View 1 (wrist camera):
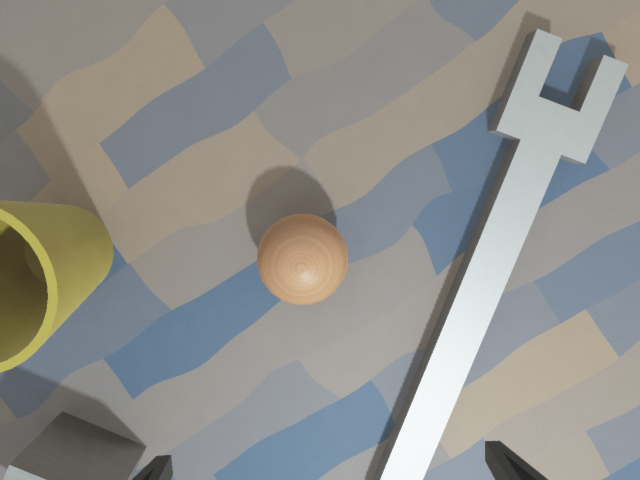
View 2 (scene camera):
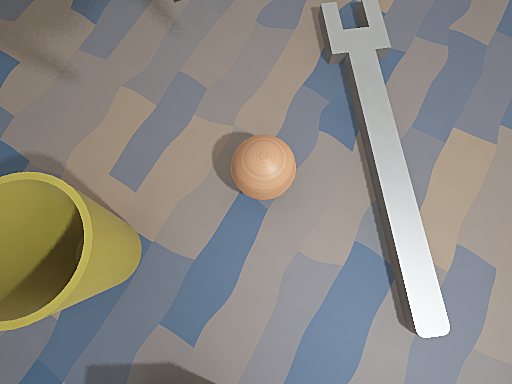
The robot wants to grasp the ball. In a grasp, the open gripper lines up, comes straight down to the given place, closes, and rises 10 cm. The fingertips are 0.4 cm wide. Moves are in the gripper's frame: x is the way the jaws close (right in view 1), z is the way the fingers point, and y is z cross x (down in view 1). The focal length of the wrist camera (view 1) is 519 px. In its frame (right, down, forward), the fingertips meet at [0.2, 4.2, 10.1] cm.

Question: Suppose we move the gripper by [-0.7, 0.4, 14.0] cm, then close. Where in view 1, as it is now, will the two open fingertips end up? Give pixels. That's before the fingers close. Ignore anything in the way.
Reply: [241, 294] and [372, 288]

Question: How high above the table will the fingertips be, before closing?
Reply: 2.5 cm

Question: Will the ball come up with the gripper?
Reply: No

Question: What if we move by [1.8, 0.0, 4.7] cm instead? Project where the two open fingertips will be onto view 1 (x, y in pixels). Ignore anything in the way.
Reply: [280, 364] and [495, 355]

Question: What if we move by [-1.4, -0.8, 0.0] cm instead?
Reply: [95, 428] and [413, 414]

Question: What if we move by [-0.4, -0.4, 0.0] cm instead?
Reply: [151, 446] and [466, 432]

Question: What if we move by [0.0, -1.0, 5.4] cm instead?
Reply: [219, 326] and [426, 317]
